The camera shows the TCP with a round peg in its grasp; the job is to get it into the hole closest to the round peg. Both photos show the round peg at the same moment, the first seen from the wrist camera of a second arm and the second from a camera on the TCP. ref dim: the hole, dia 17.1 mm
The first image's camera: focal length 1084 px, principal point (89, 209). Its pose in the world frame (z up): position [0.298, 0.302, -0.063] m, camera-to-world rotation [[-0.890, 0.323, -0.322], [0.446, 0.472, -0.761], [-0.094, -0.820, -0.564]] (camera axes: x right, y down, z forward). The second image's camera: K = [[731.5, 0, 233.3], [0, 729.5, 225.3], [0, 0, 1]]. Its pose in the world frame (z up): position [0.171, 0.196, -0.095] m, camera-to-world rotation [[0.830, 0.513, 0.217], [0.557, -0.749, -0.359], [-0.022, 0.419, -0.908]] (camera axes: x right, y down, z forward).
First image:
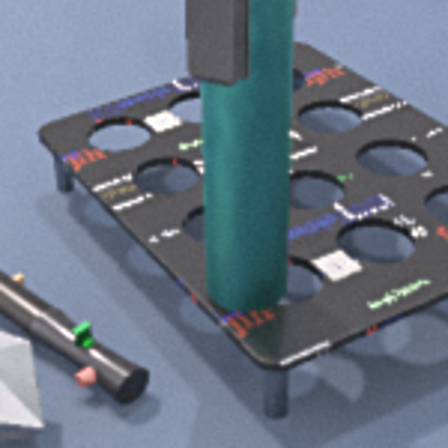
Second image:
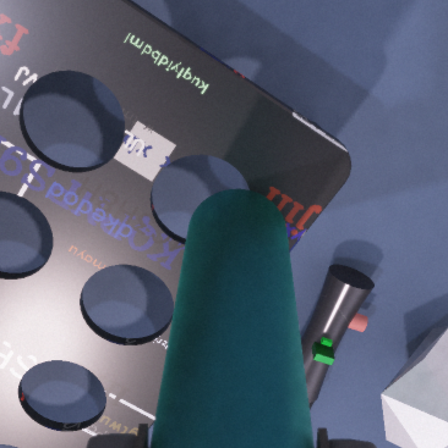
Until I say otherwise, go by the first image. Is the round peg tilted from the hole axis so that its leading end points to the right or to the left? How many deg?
0.7 degrees left
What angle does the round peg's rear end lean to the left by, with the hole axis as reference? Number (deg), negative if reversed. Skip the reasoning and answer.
-0.7
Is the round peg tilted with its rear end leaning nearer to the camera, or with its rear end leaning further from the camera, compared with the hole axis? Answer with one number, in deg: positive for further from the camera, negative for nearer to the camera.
-0.7
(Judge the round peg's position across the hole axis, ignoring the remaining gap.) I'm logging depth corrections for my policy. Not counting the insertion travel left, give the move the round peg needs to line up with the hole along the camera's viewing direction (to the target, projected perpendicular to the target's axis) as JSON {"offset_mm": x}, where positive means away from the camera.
{"offset_mm": 4}
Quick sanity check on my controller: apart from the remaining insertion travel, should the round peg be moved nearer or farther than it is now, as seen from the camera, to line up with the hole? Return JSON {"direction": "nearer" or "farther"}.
{"direction": "farther"}
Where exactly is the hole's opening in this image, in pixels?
(282, 279)
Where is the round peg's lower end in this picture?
(246, 286)
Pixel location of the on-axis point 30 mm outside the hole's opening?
(283, 159)
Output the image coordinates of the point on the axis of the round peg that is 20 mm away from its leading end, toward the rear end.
(246, 208)
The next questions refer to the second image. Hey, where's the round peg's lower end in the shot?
(237, 234)
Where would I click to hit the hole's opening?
(200, 202)
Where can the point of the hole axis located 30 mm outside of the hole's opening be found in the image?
(186, 291)
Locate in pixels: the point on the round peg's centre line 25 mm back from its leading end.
(235, 309)
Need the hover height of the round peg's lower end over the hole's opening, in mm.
1
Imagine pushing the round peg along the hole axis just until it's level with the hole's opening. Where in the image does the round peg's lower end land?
(237, 232)
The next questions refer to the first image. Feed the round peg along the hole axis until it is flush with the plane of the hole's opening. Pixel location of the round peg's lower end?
(246, 289)
